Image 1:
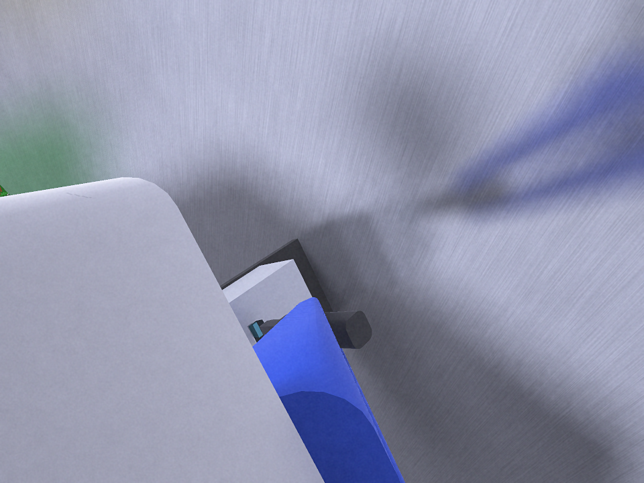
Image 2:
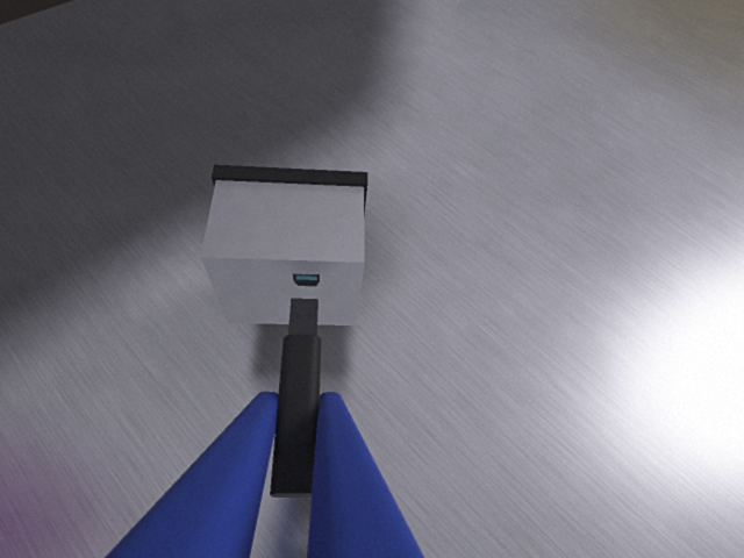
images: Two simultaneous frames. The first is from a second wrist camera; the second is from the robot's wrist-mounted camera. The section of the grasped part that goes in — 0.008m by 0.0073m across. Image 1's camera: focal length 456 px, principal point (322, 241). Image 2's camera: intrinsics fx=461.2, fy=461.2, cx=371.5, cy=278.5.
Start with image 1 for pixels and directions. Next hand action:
It's lined up and straight, so slide it straight in.
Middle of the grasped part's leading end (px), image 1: (269, 329)
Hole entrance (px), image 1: (258, 329)
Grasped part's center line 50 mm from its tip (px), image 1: (353, 329)
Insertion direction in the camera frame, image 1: [-0.64, 0.15, 0.75]
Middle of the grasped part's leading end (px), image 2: (305, 303)
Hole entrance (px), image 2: (306, 280)
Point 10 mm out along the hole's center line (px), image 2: (304, 308)
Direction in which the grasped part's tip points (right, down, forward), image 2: [-0.02, -0.86, 0.50]
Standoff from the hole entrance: 8.3 mm
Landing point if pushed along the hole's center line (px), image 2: (306, 280)
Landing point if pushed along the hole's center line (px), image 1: (258, 329)
